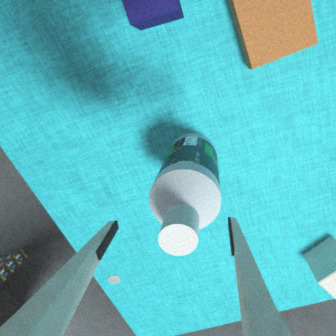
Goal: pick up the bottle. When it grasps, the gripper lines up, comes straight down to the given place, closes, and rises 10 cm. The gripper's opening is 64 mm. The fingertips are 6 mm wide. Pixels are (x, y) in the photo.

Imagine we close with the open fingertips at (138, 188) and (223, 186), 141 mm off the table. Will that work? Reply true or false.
false
